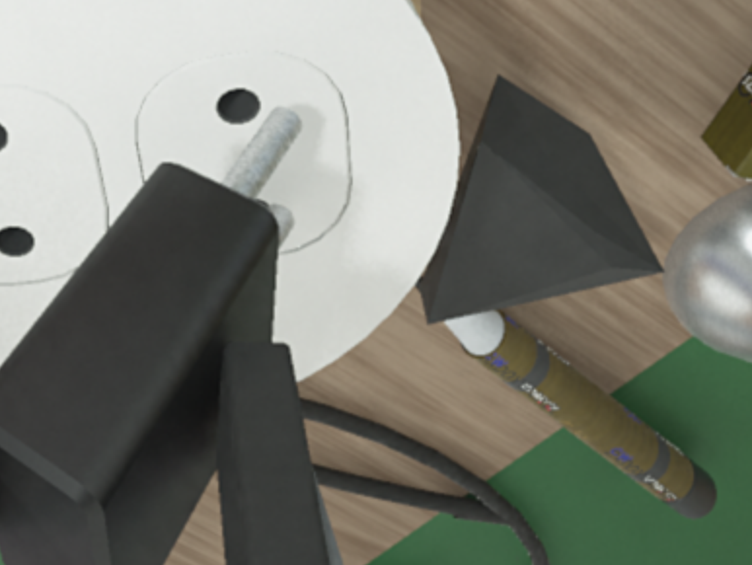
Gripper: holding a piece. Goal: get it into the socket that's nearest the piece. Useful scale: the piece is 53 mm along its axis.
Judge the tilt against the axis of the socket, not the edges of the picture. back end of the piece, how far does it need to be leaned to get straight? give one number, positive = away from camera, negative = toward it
-3°
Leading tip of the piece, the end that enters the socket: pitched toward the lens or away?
Toward the lens
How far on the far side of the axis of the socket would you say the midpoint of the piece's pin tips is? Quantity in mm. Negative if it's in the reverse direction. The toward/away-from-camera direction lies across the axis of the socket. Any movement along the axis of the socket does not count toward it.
-1.6
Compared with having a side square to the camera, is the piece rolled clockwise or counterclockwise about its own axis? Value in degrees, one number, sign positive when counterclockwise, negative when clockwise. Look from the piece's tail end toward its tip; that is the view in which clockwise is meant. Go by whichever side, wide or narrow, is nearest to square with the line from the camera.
+18
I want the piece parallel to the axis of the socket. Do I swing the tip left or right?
left
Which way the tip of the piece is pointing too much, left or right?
It points too much to the right.
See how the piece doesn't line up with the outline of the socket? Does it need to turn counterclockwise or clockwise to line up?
counterclockwise
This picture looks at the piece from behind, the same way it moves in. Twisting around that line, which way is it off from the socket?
Clockwise.
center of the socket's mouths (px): (245,162)
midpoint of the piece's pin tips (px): (285,167)
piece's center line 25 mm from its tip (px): (188,314)
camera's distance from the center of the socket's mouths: 13.8 cm
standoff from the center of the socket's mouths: 4.2 mm
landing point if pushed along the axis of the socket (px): (280,146)
